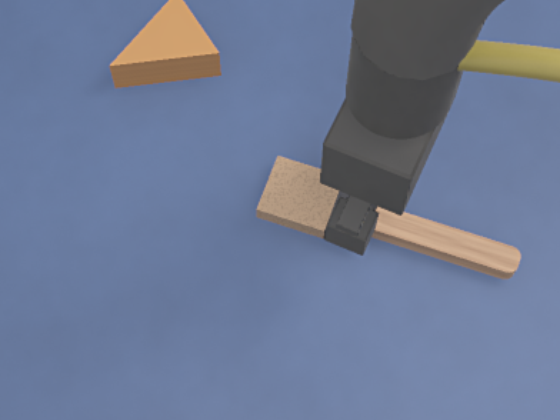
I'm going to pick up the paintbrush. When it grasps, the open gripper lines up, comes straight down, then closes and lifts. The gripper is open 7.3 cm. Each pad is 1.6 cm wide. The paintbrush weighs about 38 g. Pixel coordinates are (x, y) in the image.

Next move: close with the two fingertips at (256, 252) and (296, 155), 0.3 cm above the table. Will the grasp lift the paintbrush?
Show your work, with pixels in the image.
Way in: clear.
The fingers overlap it by 0.9 cm from their tips.
Width at the pads: 4.1 cm
Once gripped, the pads press on it head-on.
Weight: about 38 g
Center of mass: (369, 218), 6.0 cm horizontally from the middle of where it's gripped
The pads can hold that.
Answer: Yes.
